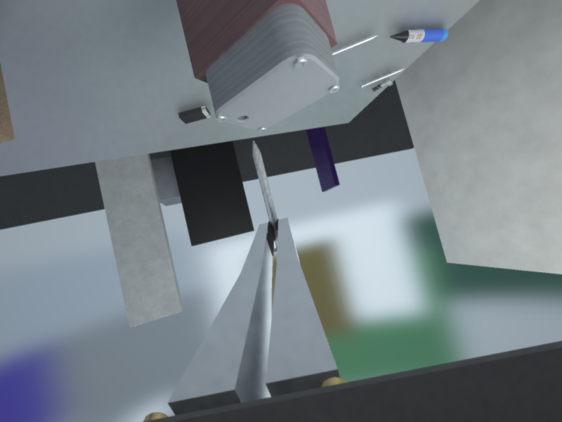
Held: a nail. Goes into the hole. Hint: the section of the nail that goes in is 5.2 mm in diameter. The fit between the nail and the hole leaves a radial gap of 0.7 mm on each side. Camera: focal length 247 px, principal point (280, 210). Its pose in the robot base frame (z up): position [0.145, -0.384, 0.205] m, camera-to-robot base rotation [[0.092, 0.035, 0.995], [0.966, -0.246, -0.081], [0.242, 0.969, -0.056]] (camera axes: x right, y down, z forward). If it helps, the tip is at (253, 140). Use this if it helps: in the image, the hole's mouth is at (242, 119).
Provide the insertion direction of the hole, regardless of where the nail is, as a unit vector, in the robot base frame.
[0.00, 0.00, -1.00]
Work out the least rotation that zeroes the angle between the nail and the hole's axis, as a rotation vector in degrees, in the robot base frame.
[-1, -9, 0]
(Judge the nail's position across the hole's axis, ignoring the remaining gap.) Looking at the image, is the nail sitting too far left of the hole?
No
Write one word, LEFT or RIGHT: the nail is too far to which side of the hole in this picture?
RIGHT
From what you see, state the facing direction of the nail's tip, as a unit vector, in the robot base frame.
[-0.15, 0.01, -0.99]
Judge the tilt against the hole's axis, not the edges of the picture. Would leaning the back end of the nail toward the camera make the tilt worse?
No
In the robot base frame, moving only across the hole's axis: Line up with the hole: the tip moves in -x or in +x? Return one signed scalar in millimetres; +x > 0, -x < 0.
1.4
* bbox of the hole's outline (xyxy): [237, 116, 248, 121]
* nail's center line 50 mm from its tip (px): (273, 219)
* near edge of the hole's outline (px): (242, 116)
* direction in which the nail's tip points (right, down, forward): [-0.24, -0.97, -0.10]
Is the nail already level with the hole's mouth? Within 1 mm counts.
no
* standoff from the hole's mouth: 15.6 mm
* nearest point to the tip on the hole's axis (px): (248, 143)
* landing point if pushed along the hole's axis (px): (247, 116)
